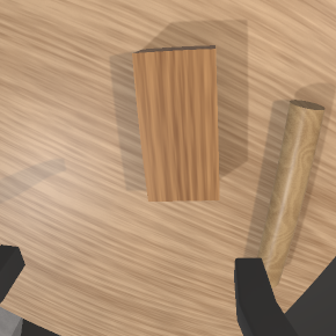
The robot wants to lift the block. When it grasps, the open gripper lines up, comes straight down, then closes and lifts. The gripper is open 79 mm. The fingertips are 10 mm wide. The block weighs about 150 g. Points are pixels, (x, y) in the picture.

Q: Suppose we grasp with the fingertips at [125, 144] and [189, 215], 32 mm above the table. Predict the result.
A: It slips out as the fingers close.
